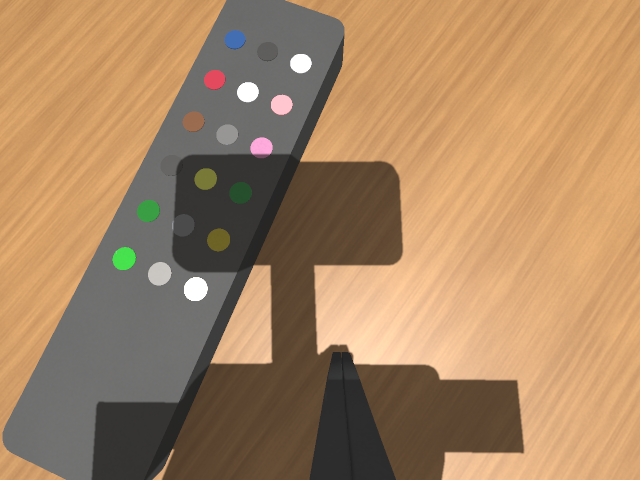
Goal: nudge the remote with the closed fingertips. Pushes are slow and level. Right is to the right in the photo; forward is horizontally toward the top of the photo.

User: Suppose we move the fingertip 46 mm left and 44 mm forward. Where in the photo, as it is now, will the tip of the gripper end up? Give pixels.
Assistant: (205, 224)

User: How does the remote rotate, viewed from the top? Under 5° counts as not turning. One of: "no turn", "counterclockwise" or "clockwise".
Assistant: no turn

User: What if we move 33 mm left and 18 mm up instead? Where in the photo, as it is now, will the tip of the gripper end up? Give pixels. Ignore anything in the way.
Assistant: (222, 369)

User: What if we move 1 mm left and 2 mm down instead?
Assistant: (336, 360)
